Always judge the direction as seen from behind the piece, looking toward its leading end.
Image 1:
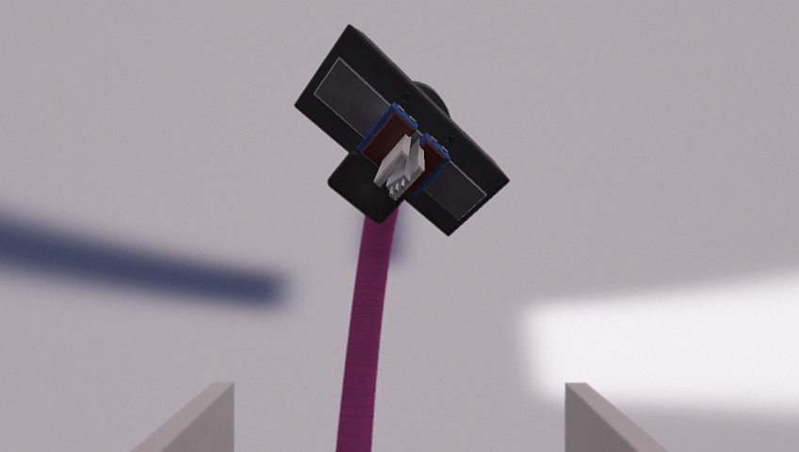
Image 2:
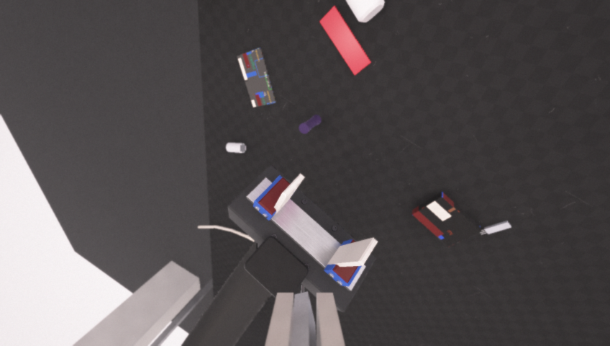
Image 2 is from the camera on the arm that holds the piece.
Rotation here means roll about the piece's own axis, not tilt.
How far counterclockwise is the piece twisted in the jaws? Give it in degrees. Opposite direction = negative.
13
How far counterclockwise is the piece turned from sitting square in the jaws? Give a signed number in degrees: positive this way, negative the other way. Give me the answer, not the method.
13
